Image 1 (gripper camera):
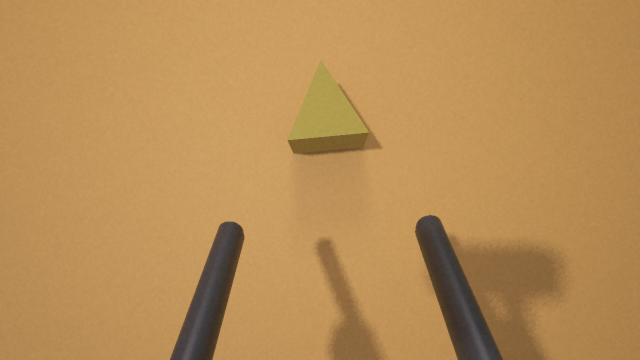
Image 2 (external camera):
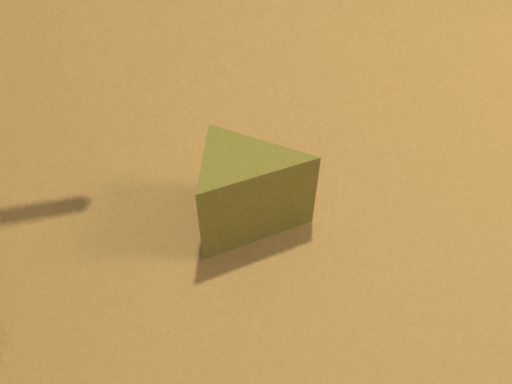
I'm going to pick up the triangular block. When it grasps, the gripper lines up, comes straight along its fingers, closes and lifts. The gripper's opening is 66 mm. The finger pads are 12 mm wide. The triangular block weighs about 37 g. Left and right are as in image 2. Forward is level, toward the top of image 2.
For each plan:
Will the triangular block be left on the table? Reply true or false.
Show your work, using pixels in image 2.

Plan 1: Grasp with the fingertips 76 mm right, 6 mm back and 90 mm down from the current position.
Open fingertips: (251, 265) and (262, 162)
Their height above the table: 9 mm
Way in: clear.
The fingers overlap it by 36 mm from their tips.
Width at the pads: 46 mm
Once gripped, the pads press on it head-on.
Weight: about 37 g
Center of mass: (242, 190)
The pads can hold that.
Answer: false
